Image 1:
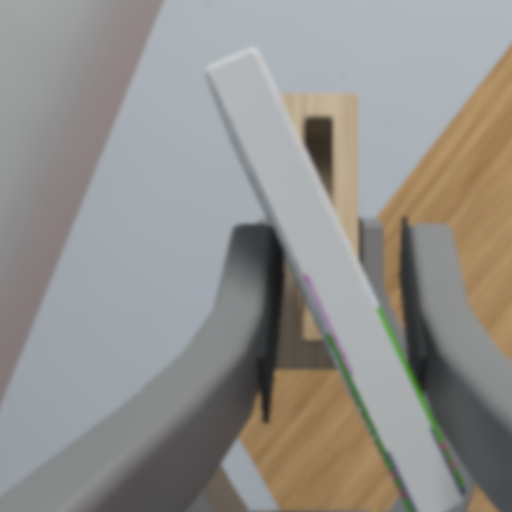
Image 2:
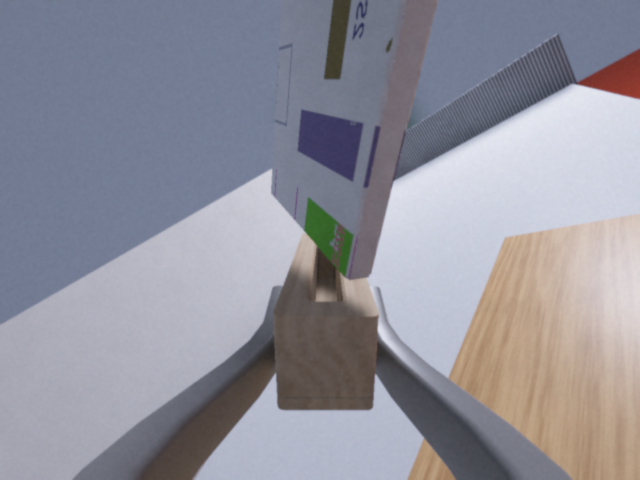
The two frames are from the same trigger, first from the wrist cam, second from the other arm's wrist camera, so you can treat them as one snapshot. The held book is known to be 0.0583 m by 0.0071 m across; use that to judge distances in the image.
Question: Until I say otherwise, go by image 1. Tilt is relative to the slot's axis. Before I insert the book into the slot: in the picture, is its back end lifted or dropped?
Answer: Dropped
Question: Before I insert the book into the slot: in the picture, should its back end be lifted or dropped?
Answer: Lifted
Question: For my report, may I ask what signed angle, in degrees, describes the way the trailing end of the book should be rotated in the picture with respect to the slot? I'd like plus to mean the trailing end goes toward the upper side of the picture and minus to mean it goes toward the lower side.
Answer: +11°
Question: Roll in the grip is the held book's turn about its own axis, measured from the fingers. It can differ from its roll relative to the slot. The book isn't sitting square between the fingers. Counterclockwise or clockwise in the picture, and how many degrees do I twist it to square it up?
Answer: Clockwise, 26°
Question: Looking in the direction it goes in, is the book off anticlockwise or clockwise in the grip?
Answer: anticlockwise
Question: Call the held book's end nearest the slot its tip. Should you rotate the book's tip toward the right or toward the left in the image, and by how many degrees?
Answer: Toward the right, 8°
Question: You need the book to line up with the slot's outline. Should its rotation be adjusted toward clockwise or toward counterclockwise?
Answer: It should be adjusted toward clockwise.
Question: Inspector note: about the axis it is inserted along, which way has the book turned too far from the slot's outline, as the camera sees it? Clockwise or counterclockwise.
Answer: counterclockwise
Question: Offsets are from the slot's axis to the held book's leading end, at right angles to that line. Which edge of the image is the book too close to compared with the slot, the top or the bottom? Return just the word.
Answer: bottom
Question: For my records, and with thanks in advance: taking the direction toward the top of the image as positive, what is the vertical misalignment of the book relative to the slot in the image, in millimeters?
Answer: -6.0 mm
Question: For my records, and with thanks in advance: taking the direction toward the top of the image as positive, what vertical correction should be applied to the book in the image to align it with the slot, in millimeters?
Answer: +6.0 mm
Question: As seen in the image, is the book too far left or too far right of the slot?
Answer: Too far left
